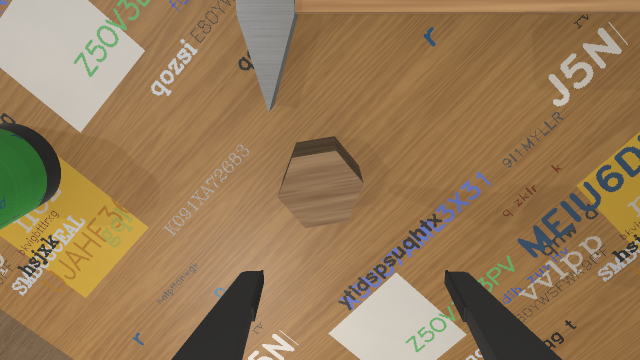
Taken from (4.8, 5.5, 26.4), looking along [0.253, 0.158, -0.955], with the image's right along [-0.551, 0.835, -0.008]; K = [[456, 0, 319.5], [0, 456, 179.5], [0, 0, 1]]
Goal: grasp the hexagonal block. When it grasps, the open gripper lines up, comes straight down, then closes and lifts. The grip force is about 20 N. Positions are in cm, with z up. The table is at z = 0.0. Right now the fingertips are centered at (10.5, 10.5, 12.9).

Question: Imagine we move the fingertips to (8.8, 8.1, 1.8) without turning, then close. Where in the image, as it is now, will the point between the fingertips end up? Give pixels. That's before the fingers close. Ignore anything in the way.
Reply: (322, 130)

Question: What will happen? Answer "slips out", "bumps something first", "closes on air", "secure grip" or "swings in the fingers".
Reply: closes on air
